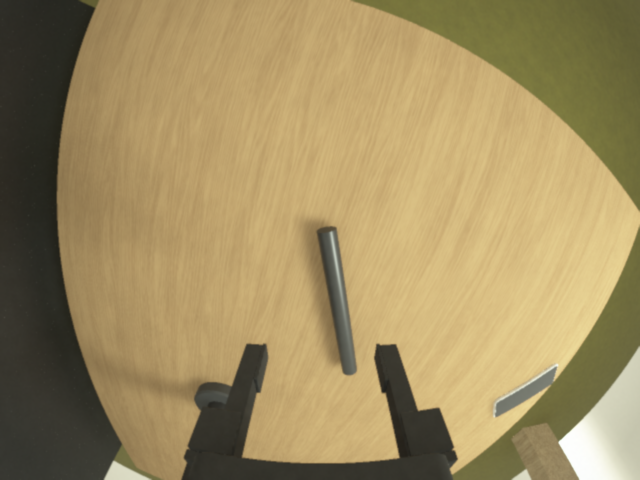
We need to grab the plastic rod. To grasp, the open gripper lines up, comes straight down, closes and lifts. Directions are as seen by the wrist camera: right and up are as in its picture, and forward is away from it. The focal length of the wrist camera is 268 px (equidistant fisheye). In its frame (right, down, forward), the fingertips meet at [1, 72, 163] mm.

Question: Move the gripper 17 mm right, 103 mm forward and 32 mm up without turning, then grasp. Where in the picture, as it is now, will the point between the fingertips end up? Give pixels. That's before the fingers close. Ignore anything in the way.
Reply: [338, 280]

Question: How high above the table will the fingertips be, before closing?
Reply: 8 mm

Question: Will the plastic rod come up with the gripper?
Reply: Yes.

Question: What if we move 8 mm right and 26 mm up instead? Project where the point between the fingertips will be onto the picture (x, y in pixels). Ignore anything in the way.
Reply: [333, 314]

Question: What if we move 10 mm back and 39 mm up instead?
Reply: [321, 297]

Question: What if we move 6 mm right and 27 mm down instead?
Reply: [330, 386]

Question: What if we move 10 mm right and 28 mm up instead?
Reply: [338, 311]
